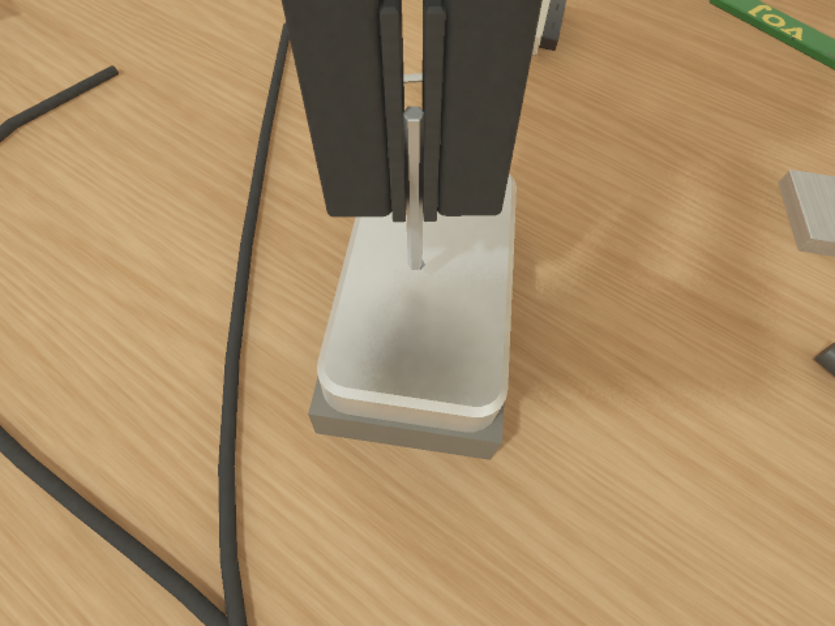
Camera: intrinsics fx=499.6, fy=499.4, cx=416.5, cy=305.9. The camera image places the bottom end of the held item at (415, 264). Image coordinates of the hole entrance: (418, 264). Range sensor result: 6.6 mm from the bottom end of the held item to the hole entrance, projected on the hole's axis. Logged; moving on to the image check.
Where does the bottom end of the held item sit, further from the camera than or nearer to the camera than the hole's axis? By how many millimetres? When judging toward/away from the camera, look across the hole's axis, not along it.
Nearer, 5 mm
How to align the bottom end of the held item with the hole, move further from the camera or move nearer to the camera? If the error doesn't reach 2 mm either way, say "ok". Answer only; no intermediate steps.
Further
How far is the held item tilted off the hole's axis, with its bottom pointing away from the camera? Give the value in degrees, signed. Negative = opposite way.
8.3
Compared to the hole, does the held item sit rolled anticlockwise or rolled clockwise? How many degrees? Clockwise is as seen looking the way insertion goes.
Unclear from this view: somewhere between 1.0° clockwise and 28.0° anticlockwise. I'd look again from closer, or from another side.
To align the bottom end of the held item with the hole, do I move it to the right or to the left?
Right
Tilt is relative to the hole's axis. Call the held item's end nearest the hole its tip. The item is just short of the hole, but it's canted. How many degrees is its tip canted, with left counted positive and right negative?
-2.8°
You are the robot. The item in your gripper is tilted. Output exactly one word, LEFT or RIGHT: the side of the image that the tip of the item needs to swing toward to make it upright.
LEFT
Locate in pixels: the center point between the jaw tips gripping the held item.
(414, 191)
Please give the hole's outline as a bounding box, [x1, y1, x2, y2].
[411, 258, 425, 269]
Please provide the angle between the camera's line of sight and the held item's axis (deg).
27.9°
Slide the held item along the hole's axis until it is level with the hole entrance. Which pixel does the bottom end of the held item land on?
(413, 282)
